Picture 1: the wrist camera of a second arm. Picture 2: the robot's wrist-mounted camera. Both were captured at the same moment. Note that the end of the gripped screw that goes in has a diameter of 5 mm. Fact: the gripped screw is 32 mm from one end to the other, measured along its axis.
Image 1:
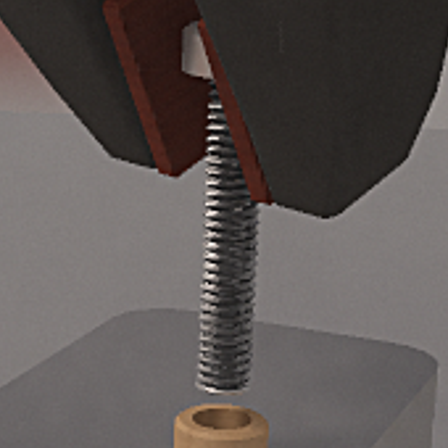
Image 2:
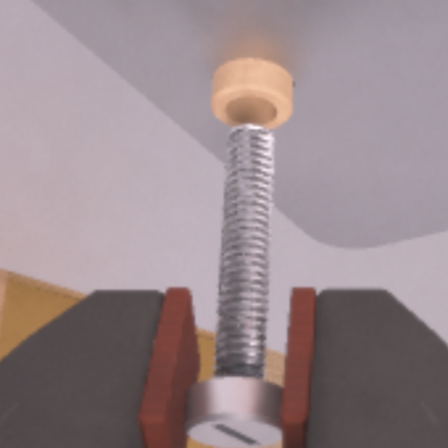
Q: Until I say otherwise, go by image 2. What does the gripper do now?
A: It's lined up and straight, so slide it straight in.
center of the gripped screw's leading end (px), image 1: [223, 386]
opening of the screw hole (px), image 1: [222, 418]
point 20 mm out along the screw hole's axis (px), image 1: [232, 200]
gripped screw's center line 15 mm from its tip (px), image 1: [231, 222]
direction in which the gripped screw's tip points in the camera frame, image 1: [-0.04, 0.95, 0.30]
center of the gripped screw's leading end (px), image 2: [251, 136]
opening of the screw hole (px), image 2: [251, 111]
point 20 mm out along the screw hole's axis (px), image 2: [241, 285]
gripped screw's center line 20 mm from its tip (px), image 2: [242, 314]
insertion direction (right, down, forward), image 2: [-0.01, -0.90, 0.44]
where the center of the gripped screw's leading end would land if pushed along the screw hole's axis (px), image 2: [252, 111]
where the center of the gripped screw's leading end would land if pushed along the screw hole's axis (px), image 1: [221, 418]
